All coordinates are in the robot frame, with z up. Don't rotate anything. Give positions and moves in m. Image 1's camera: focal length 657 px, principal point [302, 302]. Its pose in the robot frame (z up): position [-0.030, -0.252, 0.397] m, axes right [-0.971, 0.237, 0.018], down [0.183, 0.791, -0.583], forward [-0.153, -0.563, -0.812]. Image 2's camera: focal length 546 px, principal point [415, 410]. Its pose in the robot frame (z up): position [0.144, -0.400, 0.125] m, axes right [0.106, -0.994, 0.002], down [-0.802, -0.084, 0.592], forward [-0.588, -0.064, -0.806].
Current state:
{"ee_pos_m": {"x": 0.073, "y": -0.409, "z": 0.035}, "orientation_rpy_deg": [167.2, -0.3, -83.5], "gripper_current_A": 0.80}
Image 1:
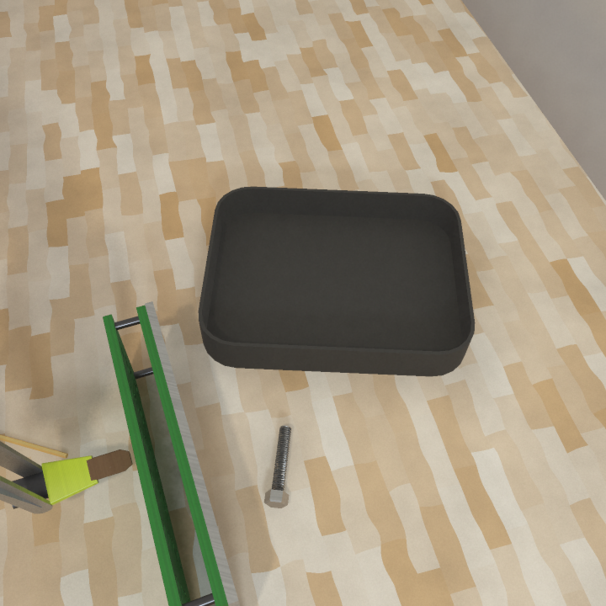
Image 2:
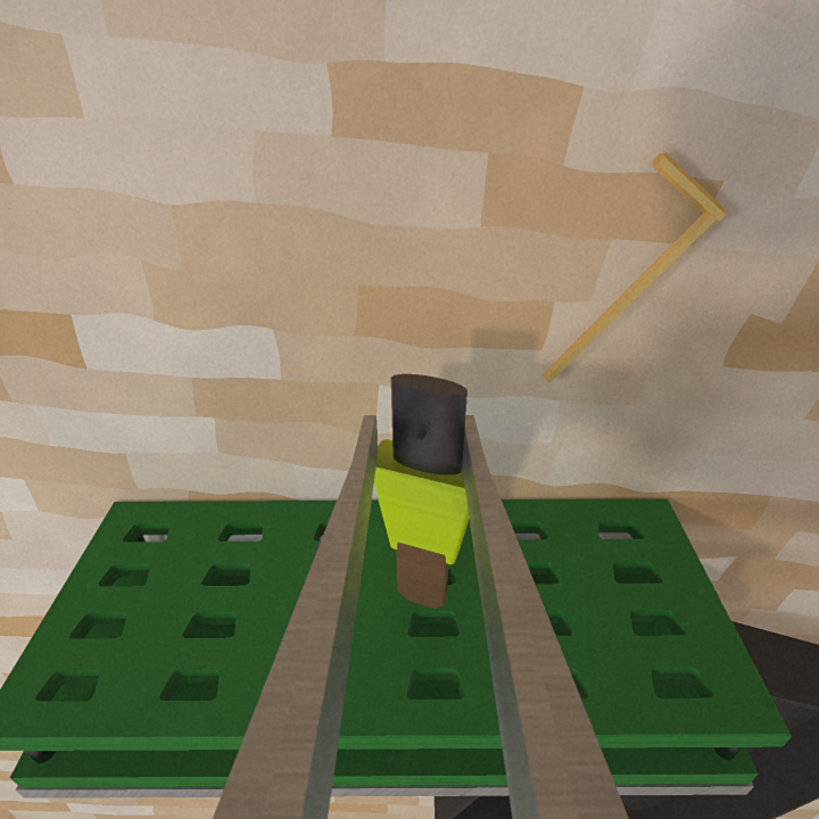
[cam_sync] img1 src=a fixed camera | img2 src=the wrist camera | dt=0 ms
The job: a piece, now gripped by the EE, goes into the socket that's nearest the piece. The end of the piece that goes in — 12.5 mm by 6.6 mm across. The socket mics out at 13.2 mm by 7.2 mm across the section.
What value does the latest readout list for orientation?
[167.2, -0.3, -83.5]
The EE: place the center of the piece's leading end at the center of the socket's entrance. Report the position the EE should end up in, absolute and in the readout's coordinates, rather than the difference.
{"x": 0.068, "y": -0.412, "z": 0.039}
